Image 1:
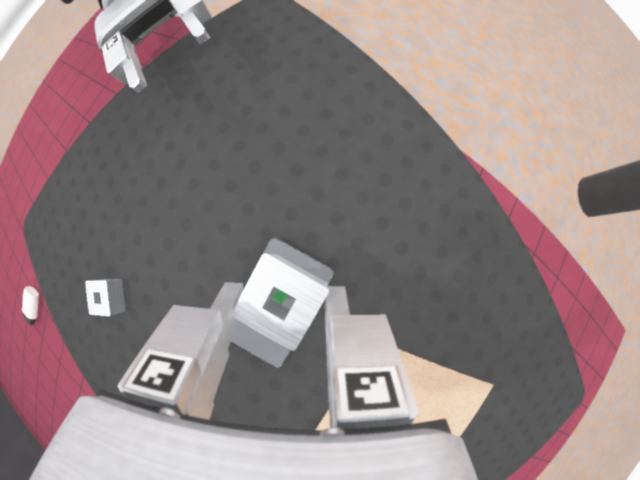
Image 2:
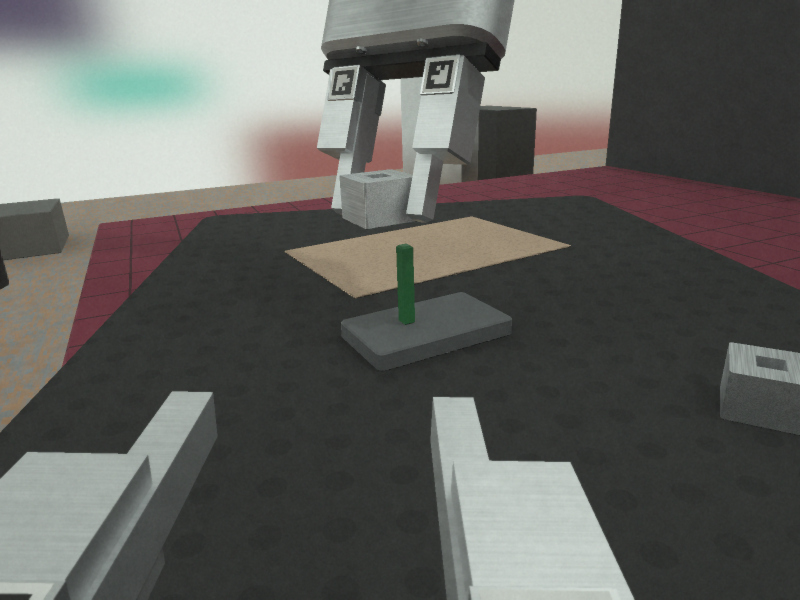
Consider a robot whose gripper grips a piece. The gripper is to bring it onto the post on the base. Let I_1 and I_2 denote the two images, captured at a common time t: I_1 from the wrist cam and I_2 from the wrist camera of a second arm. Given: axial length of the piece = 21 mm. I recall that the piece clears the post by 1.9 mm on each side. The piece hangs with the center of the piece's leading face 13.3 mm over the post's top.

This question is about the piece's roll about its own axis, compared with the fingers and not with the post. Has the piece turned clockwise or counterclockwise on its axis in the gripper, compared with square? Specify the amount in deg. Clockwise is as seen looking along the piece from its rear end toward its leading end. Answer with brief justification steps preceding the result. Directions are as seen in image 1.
Across its leading end, its midline runs from (259, 280) to (313, 310)
Square in the fingers, that would run from (255, 293) to (317, 296)
So it's rolled about 27° clockwise
Answer: 27° clockwise

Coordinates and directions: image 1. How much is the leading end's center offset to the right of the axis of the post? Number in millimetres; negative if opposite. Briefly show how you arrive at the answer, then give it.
Leading end at (286, 295), post at (272, 304)
Gap along the axis ≈ 13.3 mm
Pushed straight on, it lands at (289, 291)
Its miss has a component of 17.9 px right
Scale that way ≈ 1.96 px/mm
Offset = 17.9 / 1.96 = 9.1 mm
Answer: 9.1

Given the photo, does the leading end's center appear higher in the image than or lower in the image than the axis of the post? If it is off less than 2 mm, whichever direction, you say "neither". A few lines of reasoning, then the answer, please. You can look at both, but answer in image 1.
Leading end at (286, 295), post at (272, 304)
Gap along the axis ≈ 13.3 mm
Pushed straight on, it lands at (289, 291)
Its miss has a component of 13.0 px toward the top of the picture
Scale that way ≈ 1.95 px/mm
Offset = 13.0 / 1.95 = 6.7 mm
Answer: higher

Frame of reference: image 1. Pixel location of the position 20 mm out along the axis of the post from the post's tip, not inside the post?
(263, 312)

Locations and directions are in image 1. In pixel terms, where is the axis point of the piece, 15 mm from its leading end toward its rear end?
(281, 301)

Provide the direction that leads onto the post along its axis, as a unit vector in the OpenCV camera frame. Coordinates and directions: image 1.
[0.02, 0.05, 1.00]

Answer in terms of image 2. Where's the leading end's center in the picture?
(380, 219)

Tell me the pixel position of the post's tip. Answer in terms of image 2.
(404, 245)

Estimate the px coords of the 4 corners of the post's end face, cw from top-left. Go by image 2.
(398, 244), (406, 243), (410, 245), (402, 246)

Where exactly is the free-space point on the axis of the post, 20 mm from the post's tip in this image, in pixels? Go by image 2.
(403, 204)

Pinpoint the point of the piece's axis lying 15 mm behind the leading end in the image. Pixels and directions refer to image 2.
(378, 188)

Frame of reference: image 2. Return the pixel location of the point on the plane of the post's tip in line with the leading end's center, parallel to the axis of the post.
(381, 246)
